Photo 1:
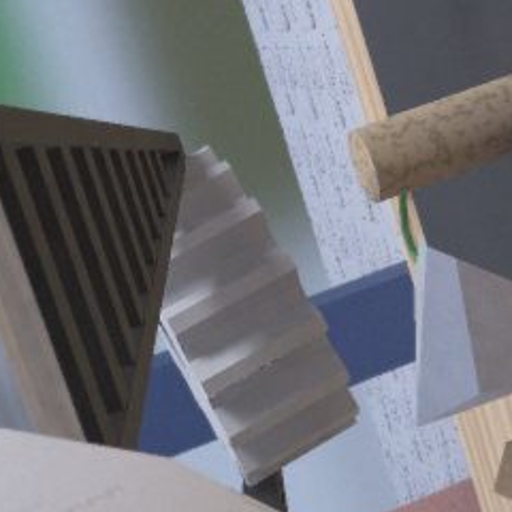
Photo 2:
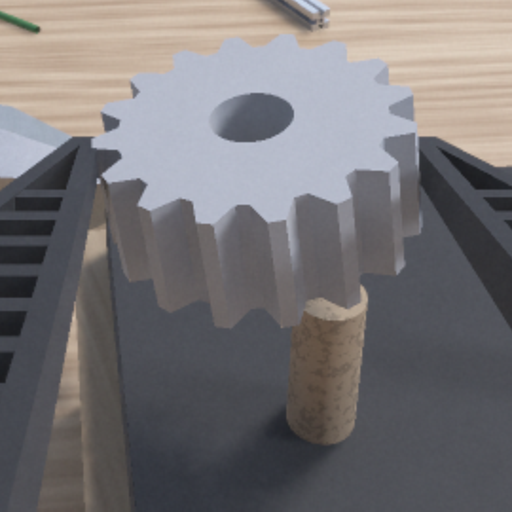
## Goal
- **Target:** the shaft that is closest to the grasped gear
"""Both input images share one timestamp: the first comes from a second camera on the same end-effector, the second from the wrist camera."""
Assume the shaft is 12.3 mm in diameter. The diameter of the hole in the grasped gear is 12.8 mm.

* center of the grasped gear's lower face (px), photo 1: (277, 283)
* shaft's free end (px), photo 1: (363, 167)
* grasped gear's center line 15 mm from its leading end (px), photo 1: (192, 331)
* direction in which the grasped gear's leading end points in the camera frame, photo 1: [0.86, -0.46, 0.19]
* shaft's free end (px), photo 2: (330, 294)
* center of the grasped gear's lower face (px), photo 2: (264, 213)
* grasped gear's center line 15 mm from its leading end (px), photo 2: (253, 136)
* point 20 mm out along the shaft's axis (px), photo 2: (338, 197)
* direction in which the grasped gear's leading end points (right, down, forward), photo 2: [0.15, 0.87, 0.46]
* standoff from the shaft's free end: 19 mm
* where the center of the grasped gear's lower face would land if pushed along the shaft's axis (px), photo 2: (260, 308)
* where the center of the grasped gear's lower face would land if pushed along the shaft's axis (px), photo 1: (389, 242)
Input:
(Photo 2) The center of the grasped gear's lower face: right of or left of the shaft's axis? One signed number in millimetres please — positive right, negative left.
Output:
-12
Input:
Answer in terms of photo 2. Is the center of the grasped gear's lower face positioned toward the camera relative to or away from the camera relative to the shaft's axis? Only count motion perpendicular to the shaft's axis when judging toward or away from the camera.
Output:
toward
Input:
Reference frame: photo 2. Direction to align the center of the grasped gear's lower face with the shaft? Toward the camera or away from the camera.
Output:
away
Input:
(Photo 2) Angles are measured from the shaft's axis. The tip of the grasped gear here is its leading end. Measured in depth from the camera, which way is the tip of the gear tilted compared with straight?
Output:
Away from the camera
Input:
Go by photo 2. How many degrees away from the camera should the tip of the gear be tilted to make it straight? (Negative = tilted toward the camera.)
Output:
-4°
